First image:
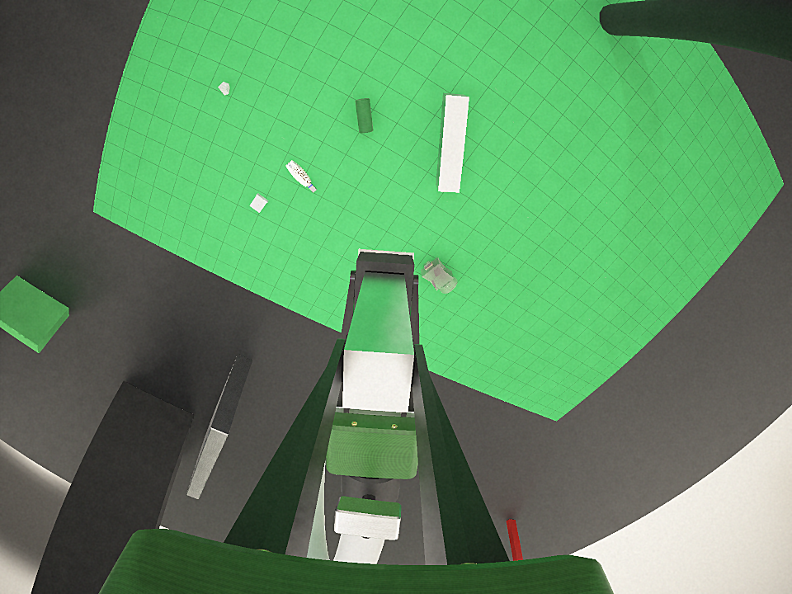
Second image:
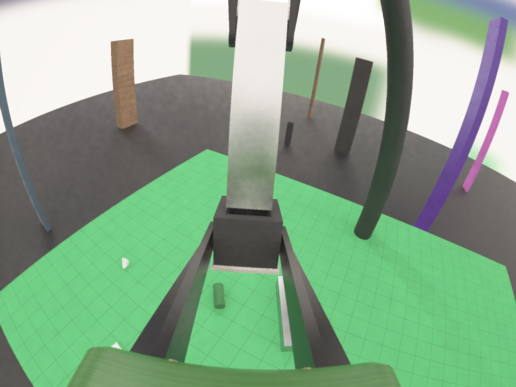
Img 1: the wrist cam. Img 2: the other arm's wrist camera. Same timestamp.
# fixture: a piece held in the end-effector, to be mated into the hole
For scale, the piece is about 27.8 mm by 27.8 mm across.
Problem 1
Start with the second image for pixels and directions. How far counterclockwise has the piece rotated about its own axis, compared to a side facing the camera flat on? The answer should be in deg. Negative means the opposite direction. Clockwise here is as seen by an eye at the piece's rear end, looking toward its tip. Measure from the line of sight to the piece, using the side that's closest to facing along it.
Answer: 0
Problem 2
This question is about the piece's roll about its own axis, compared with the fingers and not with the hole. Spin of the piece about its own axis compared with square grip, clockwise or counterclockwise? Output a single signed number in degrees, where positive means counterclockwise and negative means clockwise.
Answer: 0
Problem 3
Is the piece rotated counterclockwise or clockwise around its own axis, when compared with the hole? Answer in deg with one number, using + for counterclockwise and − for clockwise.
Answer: 0
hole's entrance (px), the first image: (383,290)
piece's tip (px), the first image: (383,292)
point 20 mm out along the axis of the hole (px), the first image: (382,299)
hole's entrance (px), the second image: (249,207)
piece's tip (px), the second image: (249,201)
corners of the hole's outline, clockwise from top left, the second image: (229,198), (269,201), (271,216), (225,213)
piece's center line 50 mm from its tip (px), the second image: (254,124)
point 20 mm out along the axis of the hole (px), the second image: (250,177)
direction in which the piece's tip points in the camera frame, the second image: [-0.07, 0.95, 0.30]
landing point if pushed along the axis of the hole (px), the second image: (249,207)
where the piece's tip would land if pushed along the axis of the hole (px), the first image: (383,290)
